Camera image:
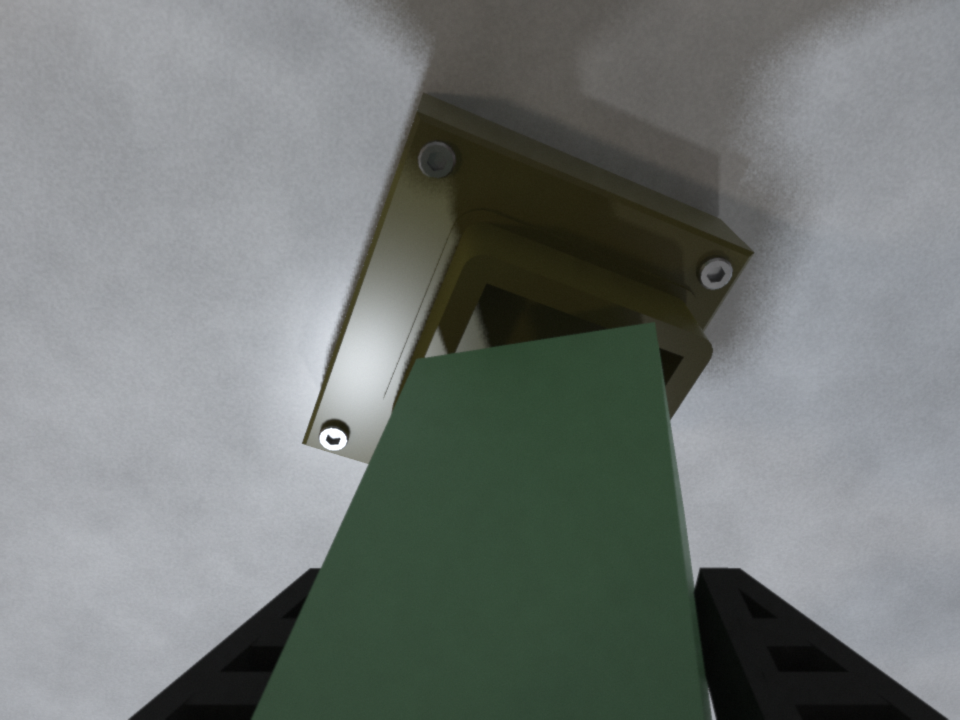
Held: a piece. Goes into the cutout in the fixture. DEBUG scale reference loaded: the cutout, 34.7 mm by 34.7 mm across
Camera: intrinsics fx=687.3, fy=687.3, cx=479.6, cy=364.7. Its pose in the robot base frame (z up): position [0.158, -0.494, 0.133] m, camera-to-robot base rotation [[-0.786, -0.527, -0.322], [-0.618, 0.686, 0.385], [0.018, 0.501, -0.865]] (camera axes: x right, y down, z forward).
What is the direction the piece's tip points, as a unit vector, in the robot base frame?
[-0.12, -0.13, -0.98]
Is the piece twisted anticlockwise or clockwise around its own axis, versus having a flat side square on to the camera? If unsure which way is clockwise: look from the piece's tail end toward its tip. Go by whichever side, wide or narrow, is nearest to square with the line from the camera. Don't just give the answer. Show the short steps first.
Across its tip, its midline runs from [448, 450] to [670, 424]
Square to the camera, that would run from [444, 425] to [670, 451]
So it's rolled about 17° anticlockwise
Final answer: anticlockwise
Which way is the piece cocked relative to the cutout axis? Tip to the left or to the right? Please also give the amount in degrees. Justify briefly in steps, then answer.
Tip at [555, 438]
30 mm back along its center line: [538, 596]
If it were straight, that would be at [584, 593]
The difference has a component of 46.0 px to the left
At about 8.71 px/mm, that's 46.0 / 8.71 = 5.3 mm
Its tail end leans asin(5.3 / 30) = 10° that way, so its tip points to the right
Final answer: right, 10°
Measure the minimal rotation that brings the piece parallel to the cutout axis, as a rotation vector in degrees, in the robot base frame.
[7, -7, 0]
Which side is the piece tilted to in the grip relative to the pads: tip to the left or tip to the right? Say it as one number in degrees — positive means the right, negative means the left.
9
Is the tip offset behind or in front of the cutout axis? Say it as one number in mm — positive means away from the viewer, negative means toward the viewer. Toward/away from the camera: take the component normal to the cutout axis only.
-1.9
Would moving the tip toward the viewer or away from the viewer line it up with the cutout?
away
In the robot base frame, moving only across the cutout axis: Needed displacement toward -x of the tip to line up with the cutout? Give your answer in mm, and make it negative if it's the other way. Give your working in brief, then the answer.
Move to the right ≈ -1.2 mm, along [-0.65, -0.76, 0.00]
Move away from the viewer ≈ 1.9 mm, along [-0.76, 0.65, 0.00]
x: -1.2 × -0.65 + 1.9 × -0.76 = -0.7 mm
Final answer: 0.7
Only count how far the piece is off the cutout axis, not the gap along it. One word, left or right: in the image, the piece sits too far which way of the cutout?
right
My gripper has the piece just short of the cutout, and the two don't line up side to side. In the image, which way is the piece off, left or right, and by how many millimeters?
Right, 1.2 mm
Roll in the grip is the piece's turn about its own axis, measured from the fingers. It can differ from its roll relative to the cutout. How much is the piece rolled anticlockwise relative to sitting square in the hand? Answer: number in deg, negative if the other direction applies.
15
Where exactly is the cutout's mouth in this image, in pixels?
[542, 407]
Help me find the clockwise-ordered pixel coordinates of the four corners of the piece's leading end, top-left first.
[416, 358], [654, 322], [684, 512], [476, 529]
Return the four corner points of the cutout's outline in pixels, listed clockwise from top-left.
[486, 283], [684, 356], [587, 508], [410, 453]
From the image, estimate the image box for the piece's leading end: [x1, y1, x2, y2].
[416, 322, 684, 529]
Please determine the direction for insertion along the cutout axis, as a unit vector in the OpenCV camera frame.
[-0.02, -0.50, 0.87]
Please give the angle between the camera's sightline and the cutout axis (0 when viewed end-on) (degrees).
34°
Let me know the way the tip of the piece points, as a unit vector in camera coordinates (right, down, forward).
[0.16, -0.52, 0.84]
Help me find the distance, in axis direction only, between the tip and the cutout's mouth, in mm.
11.7 mm
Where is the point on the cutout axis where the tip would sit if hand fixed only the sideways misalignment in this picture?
[549, 449]
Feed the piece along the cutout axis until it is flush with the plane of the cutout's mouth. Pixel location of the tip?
[547, 396]
